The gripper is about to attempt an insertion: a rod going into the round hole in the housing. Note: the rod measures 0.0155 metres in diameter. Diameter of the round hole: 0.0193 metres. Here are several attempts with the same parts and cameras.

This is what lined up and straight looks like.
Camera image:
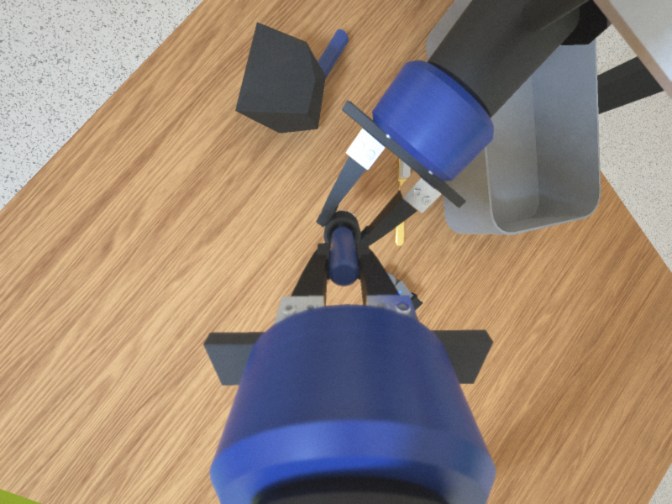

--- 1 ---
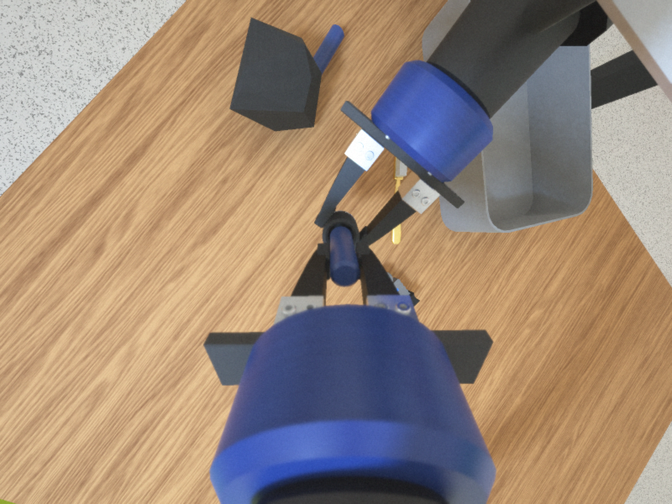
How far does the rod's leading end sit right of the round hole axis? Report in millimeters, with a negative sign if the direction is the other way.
-0.1
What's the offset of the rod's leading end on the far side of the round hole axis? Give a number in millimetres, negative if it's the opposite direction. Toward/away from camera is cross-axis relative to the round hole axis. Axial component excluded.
-0.9

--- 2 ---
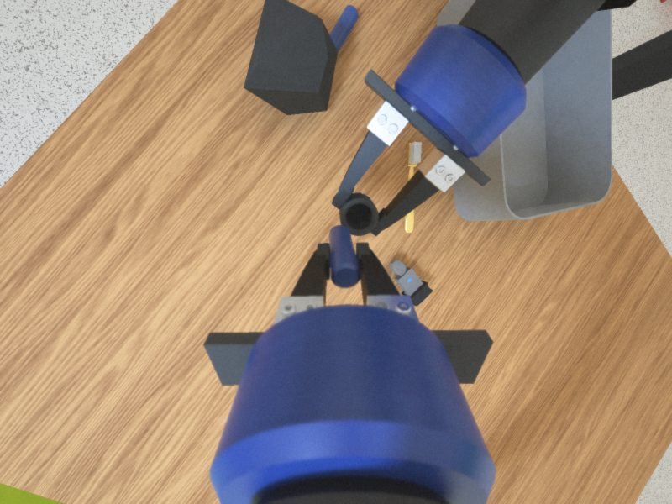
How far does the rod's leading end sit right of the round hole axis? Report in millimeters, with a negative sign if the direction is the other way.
-15.9
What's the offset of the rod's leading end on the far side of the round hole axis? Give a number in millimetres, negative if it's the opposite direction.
9.2

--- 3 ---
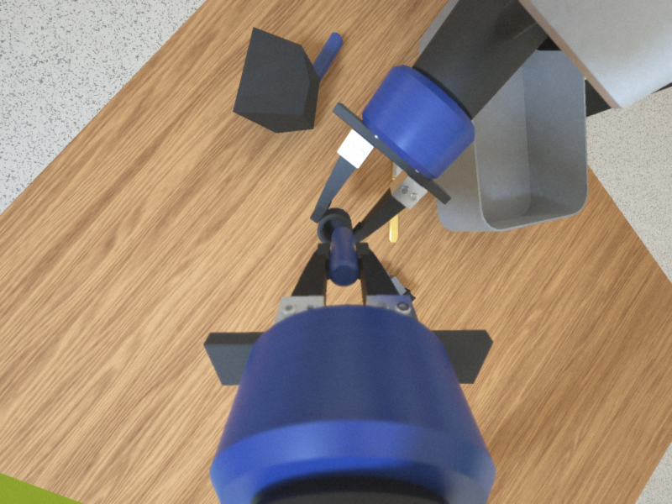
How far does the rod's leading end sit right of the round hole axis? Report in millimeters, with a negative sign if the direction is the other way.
5.5
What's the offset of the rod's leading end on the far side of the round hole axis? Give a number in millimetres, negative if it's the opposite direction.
-0.1

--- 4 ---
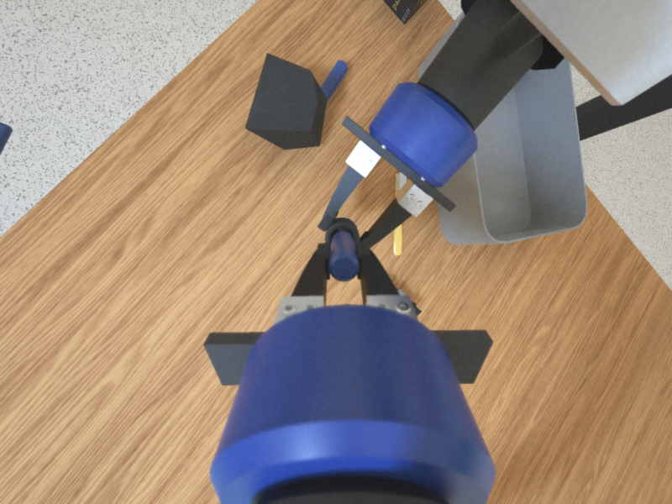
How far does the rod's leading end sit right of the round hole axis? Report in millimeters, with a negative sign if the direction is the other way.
-0.1
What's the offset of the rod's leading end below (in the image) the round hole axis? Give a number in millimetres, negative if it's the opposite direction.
-1.8

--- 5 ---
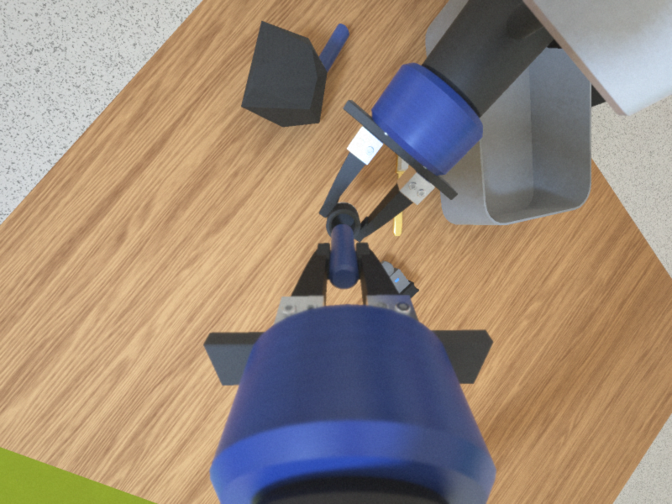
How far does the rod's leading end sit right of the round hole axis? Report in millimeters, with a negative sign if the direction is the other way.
-1.0
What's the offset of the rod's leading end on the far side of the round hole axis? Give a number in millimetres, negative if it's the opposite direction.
-0.8

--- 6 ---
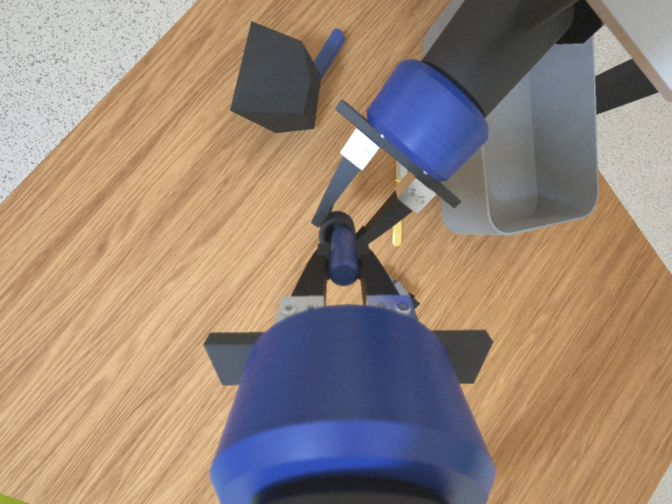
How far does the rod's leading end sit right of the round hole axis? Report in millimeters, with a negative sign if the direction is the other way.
3.6
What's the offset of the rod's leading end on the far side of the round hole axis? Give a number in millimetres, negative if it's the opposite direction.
0.1

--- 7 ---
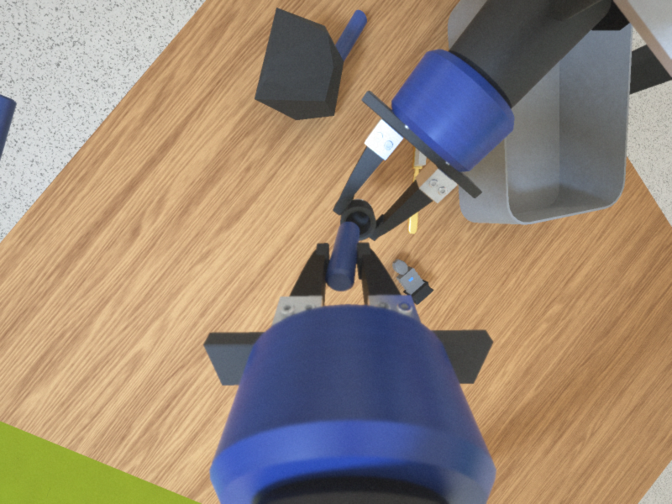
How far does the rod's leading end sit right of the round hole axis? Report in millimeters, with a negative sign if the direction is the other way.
-6.8
